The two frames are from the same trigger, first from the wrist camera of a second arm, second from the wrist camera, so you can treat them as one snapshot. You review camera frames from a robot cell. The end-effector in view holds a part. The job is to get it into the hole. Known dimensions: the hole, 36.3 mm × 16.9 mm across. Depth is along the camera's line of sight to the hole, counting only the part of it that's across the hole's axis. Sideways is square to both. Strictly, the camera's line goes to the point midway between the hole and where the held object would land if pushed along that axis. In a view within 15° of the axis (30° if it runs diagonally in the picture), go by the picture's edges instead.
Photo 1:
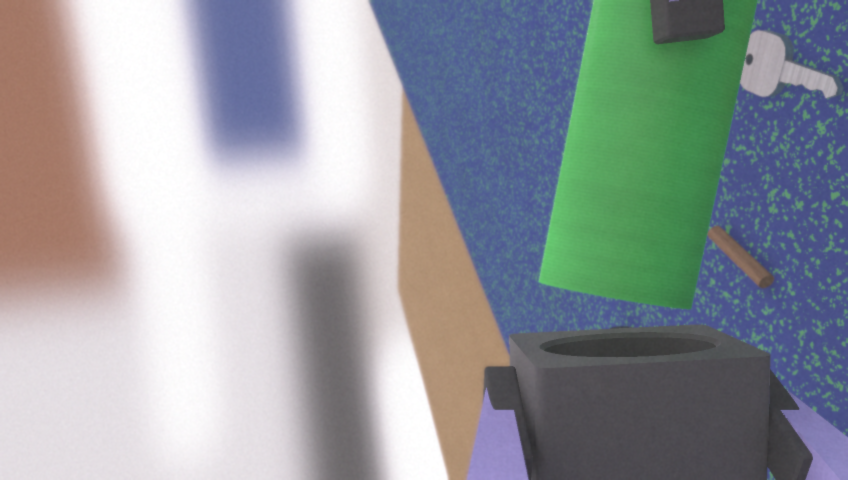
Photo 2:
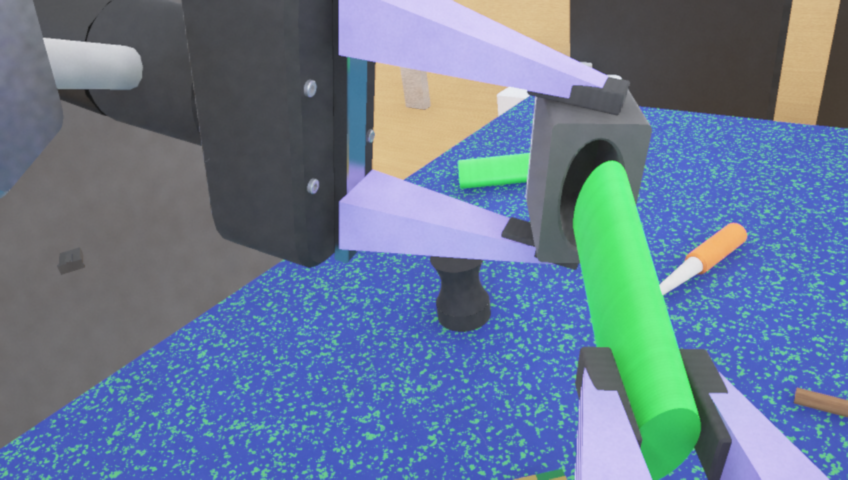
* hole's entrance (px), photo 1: [629, 343]
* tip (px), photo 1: [615, 295]
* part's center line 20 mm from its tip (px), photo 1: [634, 199]
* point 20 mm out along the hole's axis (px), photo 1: [630, 248]
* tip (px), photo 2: [599, 208]
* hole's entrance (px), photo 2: [590, 198]
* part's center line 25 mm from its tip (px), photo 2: [616, 278]
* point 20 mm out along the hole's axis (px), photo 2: [604, 237]
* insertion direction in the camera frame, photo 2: [0.03, -0.57, 0.82]
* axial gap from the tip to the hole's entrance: 10.4 mm
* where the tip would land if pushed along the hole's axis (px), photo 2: [592, 189]
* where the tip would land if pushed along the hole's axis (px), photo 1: [615, 344]
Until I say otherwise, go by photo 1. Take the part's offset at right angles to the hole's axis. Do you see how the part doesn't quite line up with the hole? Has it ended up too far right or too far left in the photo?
It's ended up too far left.
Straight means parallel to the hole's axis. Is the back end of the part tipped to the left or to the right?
right
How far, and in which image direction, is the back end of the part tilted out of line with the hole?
11.0° to the right
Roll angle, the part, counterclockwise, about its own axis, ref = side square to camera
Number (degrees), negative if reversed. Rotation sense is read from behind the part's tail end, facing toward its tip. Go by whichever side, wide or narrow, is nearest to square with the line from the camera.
22.3
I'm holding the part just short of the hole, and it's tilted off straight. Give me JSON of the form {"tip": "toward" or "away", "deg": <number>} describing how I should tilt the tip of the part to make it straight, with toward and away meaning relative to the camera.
{"tip": "away", "deg": 5.0}
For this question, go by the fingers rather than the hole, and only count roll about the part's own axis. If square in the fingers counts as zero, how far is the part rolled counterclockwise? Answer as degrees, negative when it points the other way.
-0.1
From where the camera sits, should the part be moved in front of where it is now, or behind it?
behind
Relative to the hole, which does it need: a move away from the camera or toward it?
away
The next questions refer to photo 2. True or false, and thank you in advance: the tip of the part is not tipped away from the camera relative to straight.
True
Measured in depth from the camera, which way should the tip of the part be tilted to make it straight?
Away from the camera
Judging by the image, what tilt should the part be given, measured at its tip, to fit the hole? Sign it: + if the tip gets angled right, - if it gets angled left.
-4.4°
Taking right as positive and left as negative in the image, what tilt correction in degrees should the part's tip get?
-4.4°
